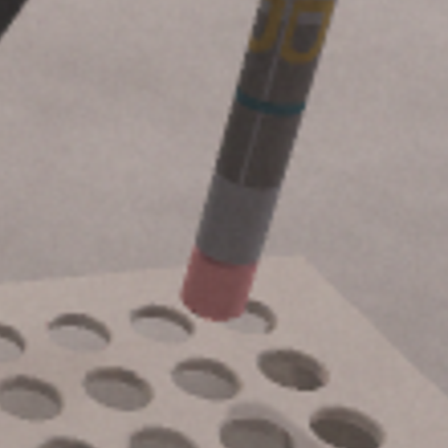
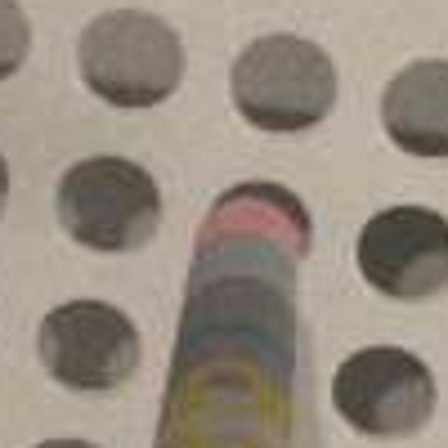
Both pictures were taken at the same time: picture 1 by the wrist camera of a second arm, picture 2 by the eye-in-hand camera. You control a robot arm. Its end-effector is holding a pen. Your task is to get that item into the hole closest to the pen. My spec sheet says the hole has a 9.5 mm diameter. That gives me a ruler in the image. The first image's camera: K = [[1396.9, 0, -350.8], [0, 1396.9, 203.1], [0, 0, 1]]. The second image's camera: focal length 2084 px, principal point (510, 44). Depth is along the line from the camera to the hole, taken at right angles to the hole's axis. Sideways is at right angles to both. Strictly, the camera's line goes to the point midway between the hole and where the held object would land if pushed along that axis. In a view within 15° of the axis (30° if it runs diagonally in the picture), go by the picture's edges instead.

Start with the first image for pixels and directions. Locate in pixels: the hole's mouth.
(206, 378)

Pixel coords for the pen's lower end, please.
(210, 308)

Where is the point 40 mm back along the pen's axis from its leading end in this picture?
(284, 48)

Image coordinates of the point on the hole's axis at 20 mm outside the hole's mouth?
(236, 263)

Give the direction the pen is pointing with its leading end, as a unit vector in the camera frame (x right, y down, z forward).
[-0.04, 0.87, 0.49]

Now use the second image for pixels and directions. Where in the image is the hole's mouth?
(257, 232)

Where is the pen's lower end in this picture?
(247, 244)

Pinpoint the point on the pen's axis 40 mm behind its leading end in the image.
(225, 423)

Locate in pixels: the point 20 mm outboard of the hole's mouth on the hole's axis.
(238, 309)

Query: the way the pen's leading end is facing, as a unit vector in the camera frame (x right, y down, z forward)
[-0.09, -0.20, 0.98]

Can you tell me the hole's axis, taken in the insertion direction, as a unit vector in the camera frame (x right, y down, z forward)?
[-0.04, -0.22, 0.98]

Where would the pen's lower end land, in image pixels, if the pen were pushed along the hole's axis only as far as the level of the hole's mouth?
(257, 206)

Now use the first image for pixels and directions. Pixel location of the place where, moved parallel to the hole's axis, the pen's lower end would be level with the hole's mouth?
(195, 368)

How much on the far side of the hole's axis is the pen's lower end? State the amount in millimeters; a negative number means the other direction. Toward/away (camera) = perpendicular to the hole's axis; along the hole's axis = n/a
2

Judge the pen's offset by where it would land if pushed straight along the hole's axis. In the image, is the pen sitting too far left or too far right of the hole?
Left

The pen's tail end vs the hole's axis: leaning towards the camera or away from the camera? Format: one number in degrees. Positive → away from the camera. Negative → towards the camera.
3

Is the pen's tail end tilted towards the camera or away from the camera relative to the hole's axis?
Away
